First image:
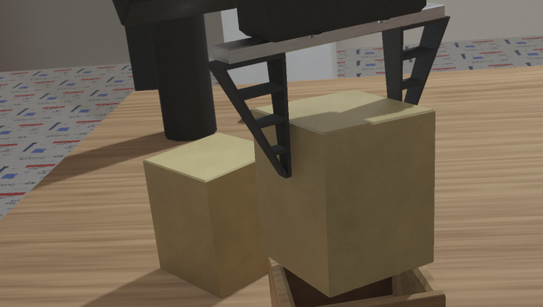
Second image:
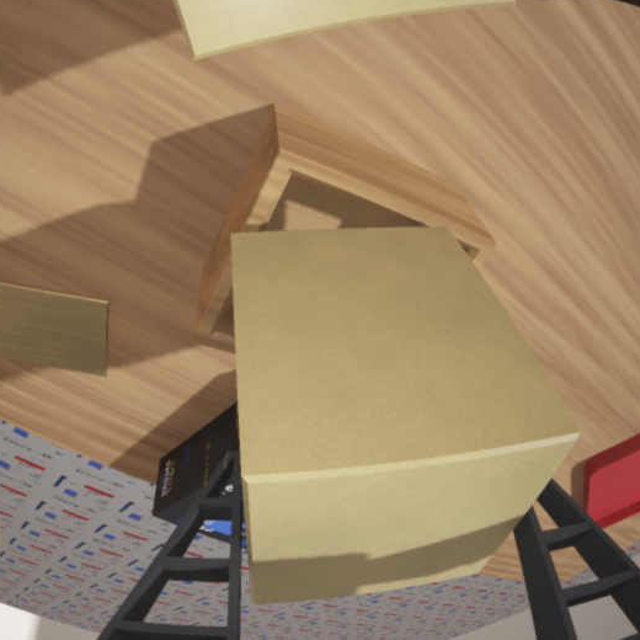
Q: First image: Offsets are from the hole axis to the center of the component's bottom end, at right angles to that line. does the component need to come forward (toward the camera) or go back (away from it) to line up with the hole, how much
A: back, 2.8 mm
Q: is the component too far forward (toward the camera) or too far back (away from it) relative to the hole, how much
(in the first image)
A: too far forward, 2.8 mm
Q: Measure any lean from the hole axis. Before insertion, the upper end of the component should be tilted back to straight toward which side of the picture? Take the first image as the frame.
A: Left
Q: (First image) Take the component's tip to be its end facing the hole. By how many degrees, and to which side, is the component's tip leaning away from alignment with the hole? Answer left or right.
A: 2 degrees, left
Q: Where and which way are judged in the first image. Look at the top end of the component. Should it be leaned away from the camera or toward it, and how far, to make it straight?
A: Toward the camera, 4 degrees
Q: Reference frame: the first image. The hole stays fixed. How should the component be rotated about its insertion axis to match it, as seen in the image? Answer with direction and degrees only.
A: clockwise 23 degrees
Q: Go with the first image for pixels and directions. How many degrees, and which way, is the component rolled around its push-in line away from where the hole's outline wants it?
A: 23° counterclockwise.
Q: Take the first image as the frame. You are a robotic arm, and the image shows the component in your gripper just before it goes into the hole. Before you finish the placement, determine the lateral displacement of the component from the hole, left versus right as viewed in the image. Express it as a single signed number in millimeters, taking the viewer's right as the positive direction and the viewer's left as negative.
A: -1.0 mm
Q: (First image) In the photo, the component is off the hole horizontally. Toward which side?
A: The left side
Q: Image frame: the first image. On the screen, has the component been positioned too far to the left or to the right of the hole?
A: It has been positioned too far to the left.
